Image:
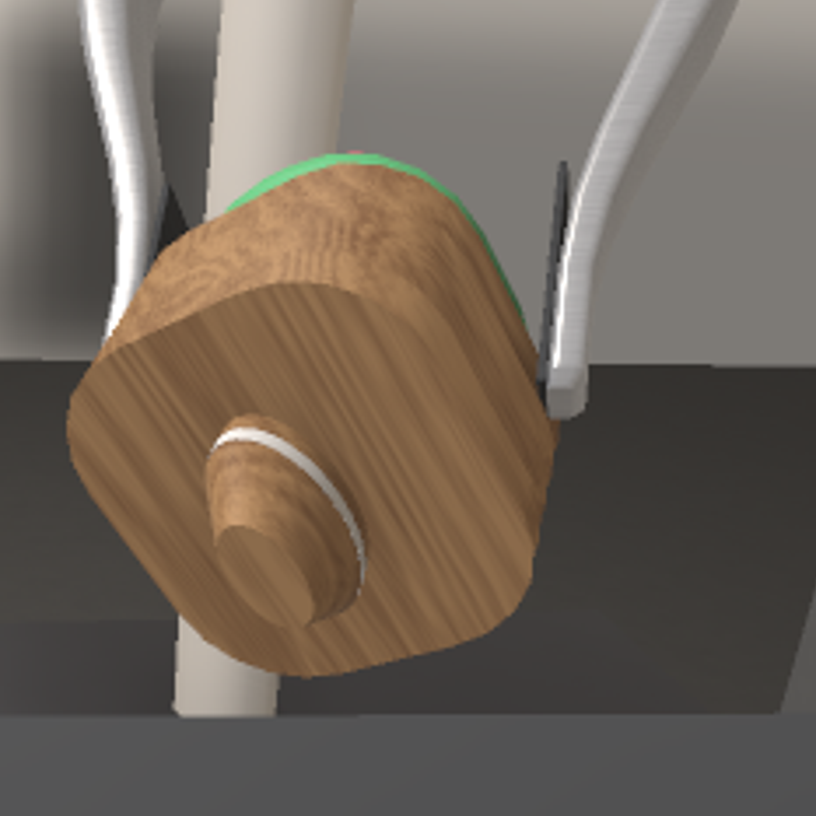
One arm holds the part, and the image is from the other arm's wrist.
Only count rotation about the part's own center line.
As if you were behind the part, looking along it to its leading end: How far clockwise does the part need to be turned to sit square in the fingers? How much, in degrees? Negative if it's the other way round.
-24

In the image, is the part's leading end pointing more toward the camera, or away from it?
Toward
